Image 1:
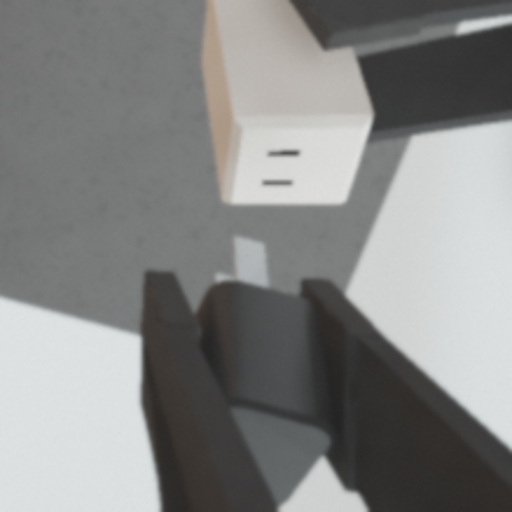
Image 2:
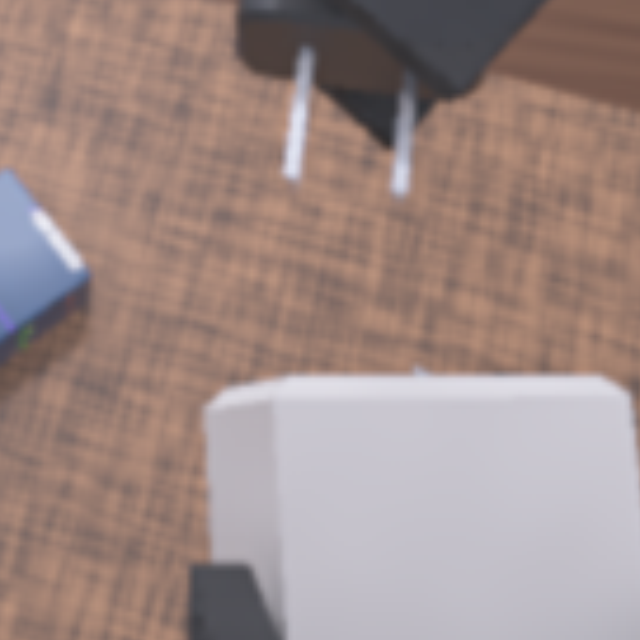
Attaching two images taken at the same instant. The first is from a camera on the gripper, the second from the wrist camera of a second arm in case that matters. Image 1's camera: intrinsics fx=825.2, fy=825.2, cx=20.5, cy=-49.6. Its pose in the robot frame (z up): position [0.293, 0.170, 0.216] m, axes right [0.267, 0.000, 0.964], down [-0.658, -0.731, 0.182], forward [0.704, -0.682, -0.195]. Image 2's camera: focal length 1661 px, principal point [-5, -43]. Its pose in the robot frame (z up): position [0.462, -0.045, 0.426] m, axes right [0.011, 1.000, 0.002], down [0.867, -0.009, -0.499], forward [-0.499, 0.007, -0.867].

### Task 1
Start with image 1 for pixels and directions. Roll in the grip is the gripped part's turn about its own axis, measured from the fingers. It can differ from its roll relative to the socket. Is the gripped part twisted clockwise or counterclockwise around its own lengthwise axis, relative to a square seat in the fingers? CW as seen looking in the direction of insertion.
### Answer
clockwise
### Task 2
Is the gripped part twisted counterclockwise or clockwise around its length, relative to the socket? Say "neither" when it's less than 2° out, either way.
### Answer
clockwise
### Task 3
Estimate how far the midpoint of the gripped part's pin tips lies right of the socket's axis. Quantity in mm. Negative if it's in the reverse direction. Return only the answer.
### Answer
-13
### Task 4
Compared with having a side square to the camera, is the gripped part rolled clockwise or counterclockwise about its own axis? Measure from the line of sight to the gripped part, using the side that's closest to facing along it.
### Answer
clockwise
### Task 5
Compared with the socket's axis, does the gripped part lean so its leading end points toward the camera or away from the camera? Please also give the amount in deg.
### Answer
away, 13°
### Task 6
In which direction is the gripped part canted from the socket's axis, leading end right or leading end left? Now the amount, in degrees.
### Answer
right, 4°
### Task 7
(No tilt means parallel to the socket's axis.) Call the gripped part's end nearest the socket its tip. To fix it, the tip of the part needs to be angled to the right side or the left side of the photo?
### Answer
It needs to be angled to the left side.
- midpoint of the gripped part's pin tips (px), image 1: [238, 259]
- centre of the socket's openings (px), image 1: [280, 168]
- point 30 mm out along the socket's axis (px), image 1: [306, 293]
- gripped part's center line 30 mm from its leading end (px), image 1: [247, 391]
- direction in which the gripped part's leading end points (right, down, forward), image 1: [0.17, -0.51, 0.84]
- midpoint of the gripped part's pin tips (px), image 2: [343, 194]
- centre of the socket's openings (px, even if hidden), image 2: [389, 384]
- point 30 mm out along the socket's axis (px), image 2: [368, 113]
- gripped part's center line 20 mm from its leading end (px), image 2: [360, 42]
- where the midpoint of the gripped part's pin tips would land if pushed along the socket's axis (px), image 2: [357, 390]
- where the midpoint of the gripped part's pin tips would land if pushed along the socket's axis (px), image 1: [224, 167]
